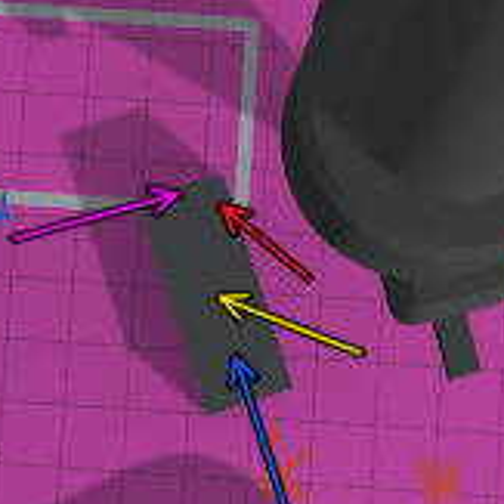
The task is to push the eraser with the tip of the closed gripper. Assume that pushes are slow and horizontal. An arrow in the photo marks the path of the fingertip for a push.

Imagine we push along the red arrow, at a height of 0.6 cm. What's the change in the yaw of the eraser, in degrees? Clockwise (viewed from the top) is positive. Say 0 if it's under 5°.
-14
